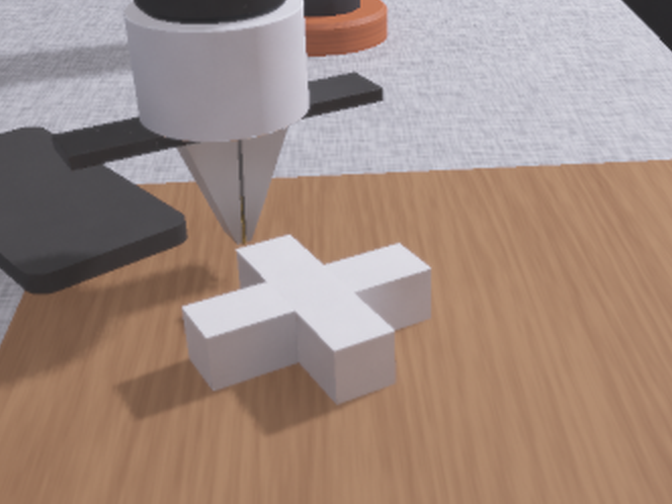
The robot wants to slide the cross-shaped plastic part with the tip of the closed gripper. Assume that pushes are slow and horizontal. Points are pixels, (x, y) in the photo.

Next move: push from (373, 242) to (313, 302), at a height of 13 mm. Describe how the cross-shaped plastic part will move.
It slides along with almost no turn.
